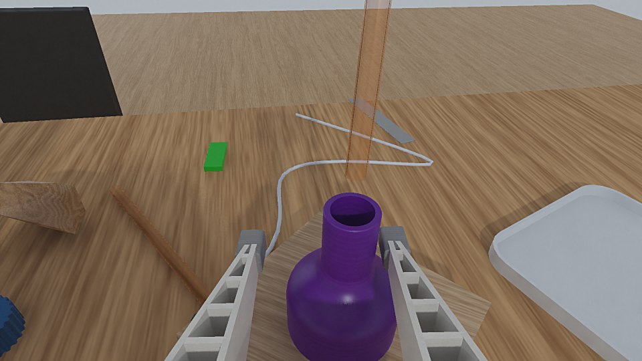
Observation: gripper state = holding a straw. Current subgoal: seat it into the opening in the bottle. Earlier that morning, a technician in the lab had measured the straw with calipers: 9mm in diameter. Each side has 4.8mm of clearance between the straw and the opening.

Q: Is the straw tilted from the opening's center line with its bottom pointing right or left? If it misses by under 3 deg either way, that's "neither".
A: neither
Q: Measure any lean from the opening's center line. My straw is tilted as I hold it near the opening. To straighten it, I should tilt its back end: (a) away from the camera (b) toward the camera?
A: b
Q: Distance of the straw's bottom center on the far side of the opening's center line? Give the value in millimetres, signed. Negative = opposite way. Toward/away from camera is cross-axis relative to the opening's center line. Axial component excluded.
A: 8
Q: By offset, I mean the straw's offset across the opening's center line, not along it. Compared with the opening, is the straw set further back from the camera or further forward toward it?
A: Further back
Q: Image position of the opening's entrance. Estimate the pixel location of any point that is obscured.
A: (352, 210)
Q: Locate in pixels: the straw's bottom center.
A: (355, 176)
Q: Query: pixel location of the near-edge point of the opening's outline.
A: (350, 226)
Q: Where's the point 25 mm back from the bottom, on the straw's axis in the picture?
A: (363, 115)
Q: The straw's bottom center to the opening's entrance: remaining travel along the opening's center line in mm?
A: 11 mm
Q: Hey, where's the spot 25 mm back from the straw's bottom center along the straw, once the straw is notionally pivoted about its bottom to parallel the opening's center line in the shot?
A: (361, 121)
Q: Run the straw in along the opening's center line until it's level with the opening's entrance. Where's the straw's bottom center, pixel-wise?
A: (353, 198)
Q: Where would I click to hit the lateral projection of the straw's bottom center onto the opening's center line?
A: (354, 188)
